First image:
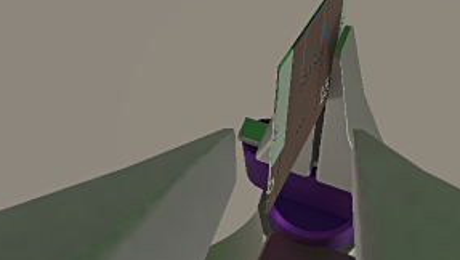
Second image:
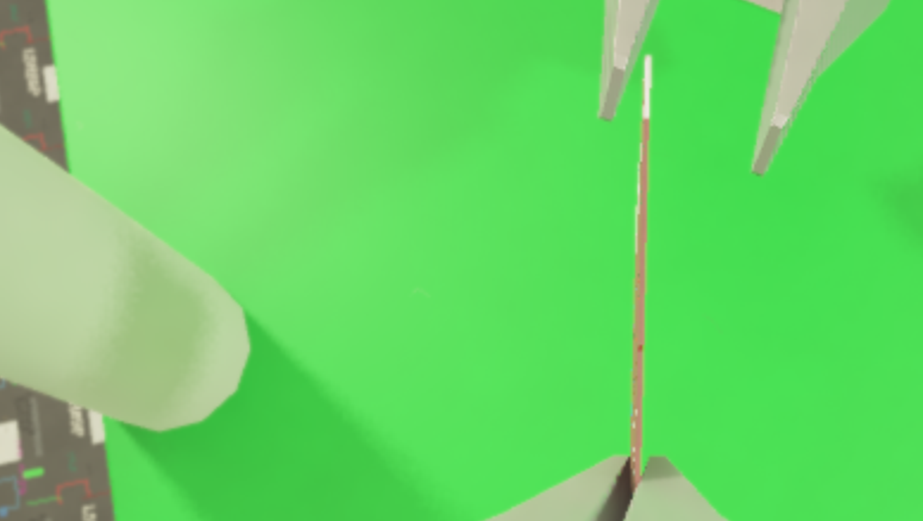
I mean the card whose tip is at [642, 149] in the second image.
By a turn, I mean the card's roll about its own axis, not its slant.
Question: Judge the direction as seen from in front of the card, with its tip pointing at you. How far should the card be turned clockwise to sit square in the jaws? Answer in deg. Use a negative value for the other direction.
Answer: 5
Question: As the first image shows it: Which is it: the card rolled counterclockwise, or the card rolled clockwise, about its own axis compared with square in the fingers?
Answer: counterclockwise
